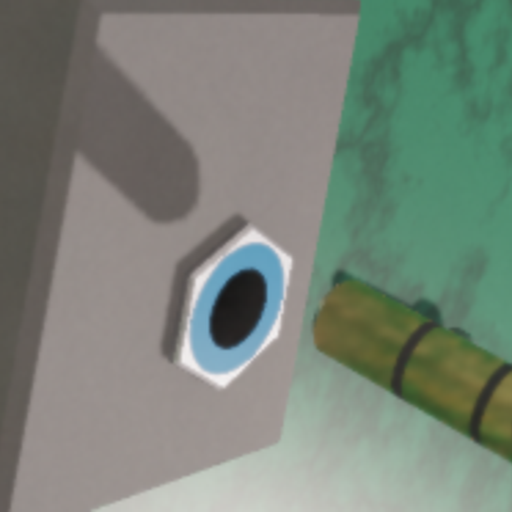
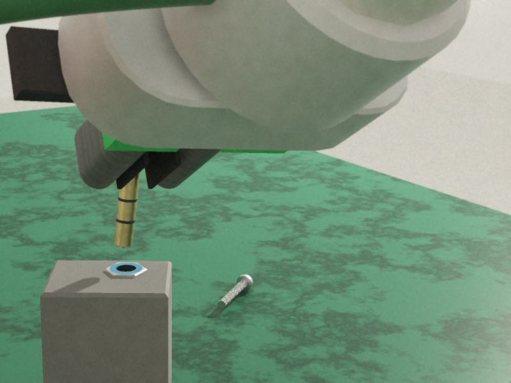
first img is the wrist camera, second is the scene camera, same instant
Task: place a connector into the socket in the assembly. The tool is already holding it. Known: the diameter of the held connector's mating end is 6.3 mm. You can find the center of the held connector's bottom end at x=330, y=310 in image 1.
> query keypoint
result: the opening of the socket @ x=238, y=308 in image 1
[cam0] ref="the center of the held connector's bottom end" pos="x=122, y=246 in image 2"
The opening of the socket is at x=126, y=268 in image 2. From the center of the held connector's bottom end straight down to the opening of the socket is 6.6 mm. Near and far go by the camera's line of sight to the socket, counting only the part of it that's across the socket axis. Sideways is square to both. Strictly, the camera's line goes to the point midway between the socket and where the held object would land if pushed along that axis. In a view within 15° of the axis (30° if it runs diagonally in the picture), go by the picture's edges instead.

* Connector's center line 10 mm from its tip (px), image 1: x=425, y=364
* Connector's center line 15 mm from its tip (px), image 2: x=127, y=204
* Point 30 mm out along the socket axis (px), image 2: x=125, y=184
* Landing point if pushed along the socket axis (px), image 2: x=122, y=264
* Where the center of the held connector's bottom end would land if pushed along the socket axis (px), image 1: x=271, y=285
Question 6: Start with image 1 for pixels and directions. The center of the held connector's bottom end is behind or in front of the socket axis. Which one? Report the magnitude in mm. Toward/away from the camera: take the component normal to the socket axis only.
Behind, 3 mm
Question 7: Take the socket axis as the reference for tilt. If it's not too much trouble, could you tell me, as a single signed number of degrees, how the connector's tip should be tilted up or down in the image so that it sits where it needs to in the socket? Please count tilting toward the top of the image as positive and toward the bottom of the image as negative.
-4°
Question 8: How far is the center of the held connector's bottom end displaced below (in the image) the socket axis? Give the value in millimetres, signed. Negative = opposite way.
-3
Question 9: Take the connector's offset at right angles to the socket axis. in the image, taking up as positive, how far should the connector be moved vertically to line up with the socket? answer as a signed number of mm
-3 mm
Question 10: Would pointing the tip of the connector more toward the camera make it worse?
Yes
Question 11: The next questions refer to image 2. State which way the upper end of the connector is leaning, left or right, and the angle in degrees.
Right, 6 degrees
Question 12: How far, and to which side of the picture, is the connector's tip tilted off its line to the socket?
6° to the left
